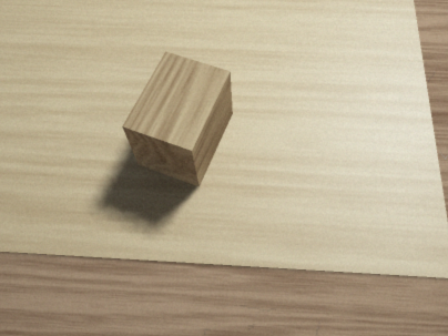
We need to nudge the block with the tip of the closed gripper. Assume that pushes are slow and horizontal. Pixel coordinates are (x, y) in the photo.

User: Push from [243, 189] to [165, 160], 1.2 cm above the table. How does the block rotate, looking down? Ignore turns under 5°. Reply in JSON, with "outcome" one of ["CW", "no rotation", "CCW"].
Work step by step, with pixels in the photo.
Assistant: In the photo, it goes mostly left.
The center of mass is at [182, 119].
The push's line passes below the center of mass.
Pushing left, below the center of mass, turns it clockwise.
Answer: {"outcome": "CW"}
